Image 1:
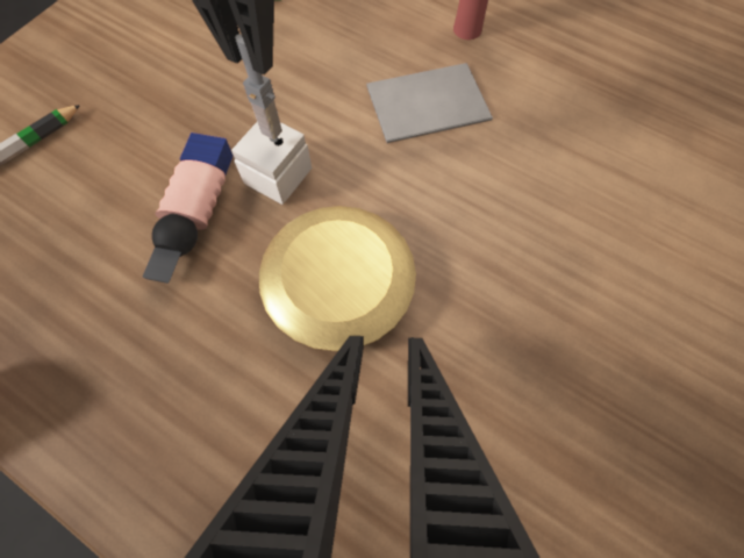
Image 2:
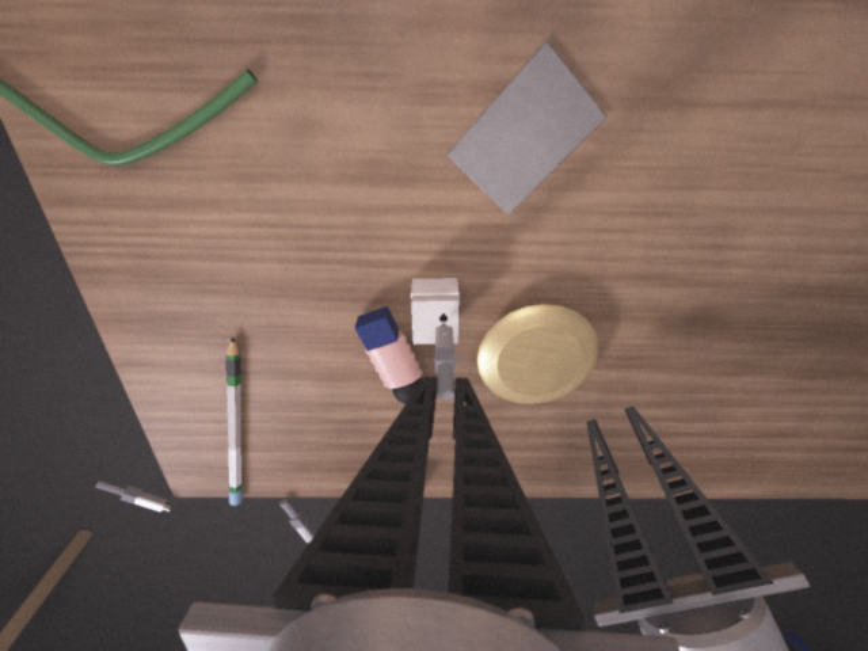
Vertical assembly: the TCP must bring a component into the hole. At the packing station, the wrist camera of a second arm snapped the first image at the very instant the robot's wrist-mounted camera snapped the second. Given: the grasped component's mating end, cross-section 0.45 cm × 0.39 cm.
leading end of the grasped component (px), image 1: x=273, y=138
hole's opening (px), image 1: x=278, y=142
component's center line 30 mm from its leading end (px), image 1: x=258, y=85
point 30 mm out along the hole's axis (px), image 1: x=264, y=91
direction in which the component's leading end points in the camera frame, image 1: [0.01, 0.39, 0.92]
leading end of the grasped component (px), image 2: x=443, y=327
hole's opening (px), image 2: x=443, y=318
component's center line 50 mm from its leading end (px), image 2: x=446, y=394
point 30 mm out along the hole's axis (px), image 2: x=445, y=353
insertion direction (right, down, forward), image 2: [-0.01, -0.51, 0.86]
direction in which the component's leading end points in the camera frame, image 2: [0.00, -0.51, 0.86]
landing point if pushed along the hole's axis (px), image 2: x=443, y=322
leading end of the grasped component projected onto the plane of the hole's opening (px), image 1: x=275, y=145
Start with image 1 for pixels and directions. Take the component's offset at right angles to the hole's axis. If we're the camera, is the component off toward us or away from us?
toward us
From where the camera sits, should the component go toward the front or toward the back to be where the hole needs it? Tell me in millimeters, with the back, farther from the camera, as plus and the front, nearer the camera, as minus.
+1.4 mm
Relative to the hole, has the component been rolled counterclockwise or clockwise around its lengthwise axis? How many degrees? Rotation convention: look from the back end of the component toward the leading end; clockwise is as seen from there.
Unclear from this view: somewhere between 27° clockwise and 7° counterclockwise. A closer look or another angle would help.
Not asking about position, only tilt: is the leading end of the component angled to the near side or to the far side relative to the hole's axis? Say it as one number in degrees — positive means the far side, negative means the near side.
-1
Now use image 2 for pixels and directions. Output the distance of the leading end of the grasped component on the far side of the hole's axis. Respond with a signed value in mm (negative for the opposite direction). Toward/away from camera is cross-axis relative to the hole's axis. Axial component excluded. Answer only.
+2.2
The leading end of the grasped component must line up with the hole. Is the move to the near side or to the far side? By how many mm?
near side, 2.2 mm
